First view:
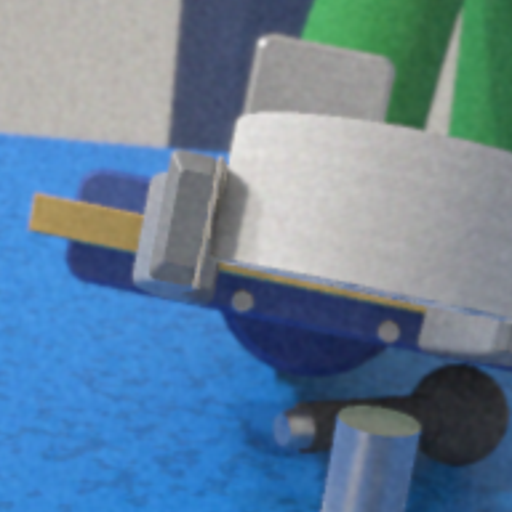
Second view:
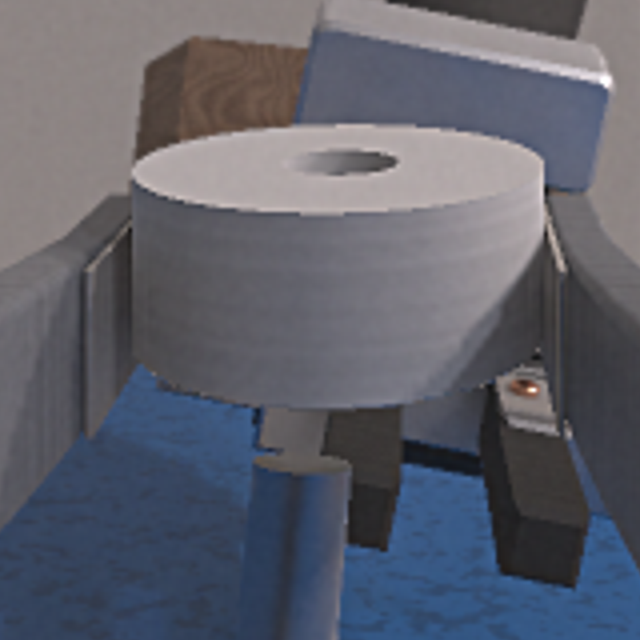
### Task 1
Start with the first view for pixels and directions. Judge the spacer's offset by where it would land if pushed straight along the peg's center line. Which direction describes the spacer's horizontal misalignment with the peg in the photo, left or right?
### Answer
Left
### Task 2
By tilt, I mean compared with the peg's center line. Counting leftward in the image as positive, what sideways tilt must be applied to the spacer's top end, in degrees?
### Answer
3°
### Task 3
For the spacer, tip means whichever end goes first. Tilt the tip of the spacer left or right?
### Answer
Right
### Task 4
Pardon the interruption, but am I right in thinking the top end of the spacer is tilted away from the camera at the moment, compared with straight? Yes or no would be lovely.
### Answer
Yes
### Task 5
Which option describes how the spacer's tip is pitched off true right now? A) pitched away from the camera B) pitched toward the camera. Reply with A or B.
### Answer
B
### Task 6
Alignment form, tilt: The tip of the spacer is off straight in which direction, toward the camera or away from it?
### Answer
The tip is off straight by 13° toward the camera.
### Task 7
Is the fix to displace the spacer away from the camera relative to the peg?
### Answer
No
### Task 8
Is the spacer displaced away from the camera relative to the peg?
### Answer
Yes
